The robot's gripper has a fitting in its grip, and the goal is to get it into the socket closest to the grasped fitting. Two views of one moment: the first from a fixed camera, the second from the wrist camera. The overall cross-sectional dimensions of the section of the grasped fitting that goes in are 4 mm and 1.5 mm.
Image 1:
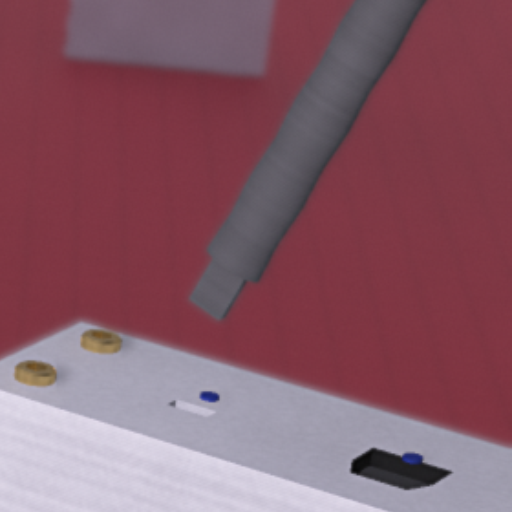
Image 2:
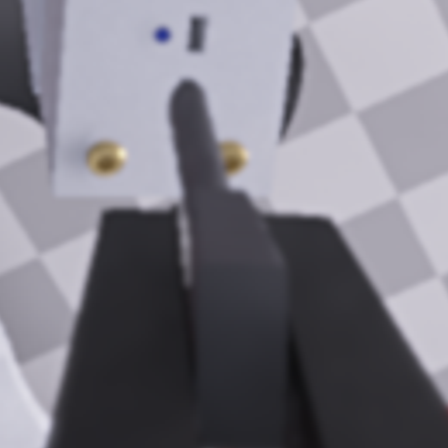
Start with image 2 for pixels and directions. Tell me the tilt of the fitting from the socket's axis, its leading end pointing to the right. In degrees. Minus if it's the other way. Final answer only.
0
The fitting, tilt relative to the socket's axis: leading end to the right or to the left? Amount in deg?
0 degrees
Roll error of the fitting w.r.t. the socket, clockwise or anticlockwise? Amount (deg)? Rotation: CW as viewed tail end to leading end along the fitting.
anticlockwise, 2 degrees
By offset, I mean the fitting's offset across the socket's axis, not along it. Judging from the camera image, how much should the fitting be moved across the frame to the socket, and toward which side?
3.0 mm toward the right
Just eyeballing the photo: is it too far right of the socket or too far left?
It's too far left.
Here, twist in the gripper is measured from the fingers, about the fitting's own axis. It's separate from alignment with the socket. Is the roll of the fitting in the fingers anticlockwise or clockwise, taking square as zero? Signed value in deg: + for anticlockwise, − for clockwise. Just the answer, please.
0
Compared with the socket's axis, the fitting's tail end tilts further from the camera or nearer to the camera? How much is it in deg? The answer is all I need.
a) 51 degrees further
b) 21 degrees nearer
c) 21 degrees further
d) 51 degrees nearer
b
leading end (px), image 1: (206, 309)
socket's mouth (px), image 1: (191, 408)
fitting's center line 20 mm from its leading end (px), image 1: (305, 144)
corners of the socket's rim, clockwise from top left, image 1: (166, 404), (176, 399), (216, 411), (207, 416)
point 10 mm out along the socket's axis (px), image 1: (204, 315)
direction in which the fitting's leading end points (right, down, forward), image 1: [-0.41, 0.79, 0.45]
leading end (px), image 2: (185, 96)
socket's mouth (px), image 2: (197, 34)
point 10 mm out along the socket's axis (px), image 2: (213, 88)
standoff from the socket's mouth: 9.6 mm
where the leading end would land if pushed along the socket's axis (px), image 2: (171, 43)
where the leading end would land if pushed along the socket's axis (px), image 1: (193, 397)
